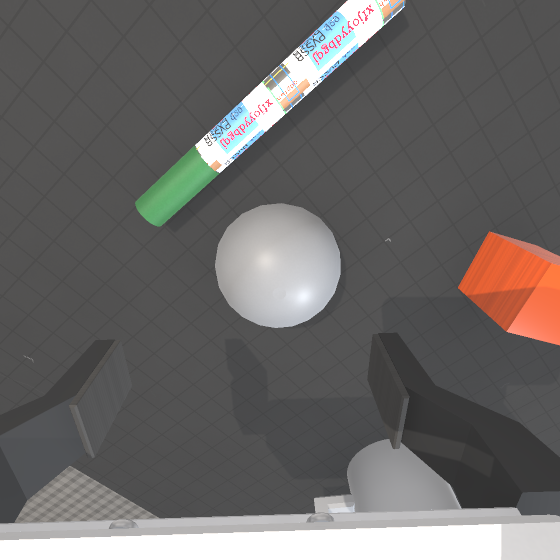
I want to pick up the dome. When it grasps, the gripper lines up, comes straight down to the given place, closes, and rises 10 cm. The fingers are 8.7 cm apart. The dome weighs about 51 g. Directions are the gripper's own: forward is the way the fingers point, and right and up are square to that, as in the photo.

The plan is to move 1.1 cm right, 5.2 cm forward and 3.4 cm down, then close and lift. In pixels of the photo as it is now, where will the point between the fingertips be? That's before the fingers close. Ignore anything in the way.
(277, 348)

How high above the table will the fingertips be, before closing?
2.5 cm

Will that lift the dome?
No.

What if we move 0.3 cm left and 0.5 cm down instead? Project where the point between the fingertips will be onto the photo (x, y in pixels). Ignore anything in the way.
(240, 370)

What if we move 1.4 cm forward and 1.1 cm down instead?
(252, 359)

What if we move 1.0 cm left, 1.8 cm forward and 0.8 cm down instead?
(228, 348)

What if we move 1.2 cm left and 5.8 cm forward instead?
(232, 288)

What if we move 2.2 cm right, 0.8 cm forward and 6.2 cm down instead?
(305, 456)

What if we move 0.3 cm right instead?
(256, 359)

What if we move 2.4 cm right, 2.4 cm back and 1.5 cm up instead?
(328, 368)

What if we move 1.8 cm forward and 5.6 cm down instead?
(257, 430)
